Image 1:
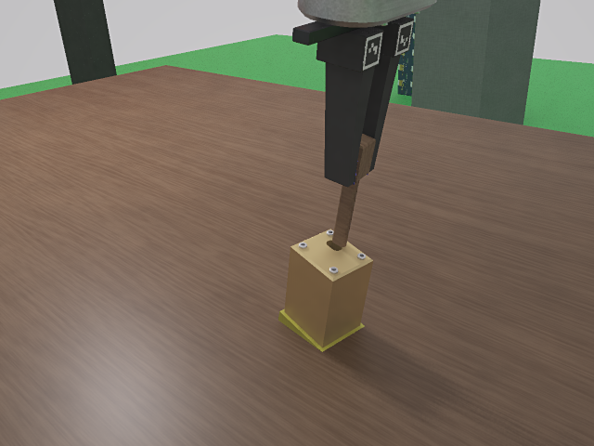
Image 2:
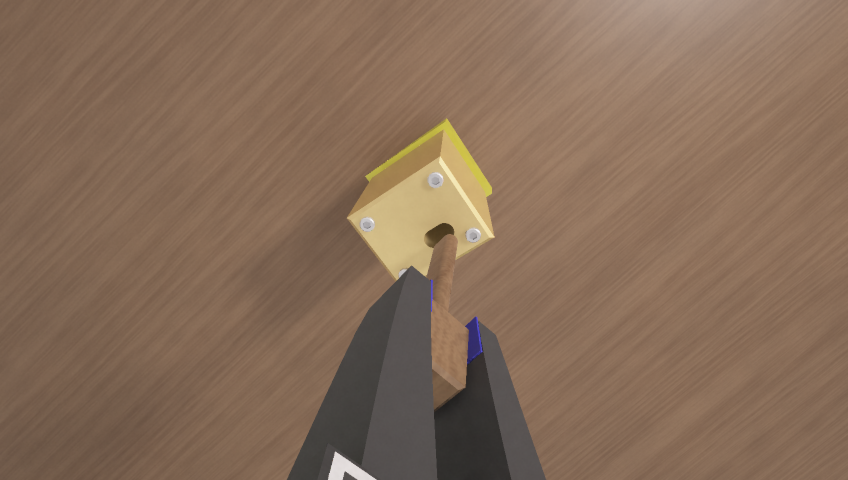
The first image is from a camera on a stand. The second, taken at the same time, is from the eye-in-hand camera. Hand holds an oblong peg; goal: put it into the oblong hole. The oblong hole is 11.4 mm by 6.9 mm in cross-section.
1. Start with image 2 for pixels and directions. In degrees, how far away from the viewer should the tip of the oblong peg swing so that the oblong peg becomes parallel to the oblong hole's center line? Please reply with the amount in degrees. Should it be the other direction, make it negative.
1
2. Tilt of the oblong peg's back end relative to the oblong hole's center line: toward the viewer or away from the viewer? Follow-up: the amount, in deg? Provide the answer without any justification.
1 degree away
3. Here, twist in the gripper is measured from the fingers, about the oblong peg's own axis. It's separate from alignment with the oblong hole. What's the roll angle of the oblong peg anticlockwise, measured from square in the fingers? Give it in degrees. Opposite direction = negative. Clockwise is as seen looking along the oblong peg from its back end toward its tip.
0
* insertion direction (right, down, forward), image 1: [-0.08, 0.82, 0.57]
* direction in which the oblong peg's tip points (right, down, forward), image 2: [0.12, -0.38, 0.92]
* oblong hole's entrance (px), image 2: x=439, y=235
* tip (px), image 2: x=445, y=245
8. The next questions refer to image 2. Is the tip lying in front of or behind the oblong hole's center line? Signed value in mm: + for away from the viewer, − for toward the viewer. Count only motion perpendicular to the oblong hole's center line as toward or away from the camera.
4
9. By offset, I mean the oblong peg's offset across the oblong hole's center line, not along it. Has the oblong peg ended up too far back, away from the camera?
Yes
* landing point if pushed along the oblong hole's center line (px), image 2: x=445, y=245
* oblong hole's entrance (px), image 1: x=334, y=245
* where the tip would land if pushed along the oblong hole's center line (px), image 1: x=339, y=243
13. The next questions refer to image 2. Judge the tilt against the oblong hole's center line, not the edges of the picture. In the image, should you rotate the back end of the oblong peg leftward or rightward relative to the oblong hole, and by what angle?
Rightward, 3°
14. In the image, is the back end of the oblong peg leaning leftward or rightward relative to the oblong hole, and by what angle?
Leftward, 3°
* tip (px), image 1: x=339, y=242
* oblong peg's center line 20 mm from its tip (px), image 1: x=343, y=218
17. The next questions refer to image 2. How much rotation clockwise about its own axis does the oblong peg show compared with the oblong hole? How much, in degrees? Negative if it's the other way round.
-14
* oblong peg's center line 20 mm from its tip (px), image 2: x=440, y=270
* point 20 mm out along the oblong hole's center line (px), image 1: x=338, y=219
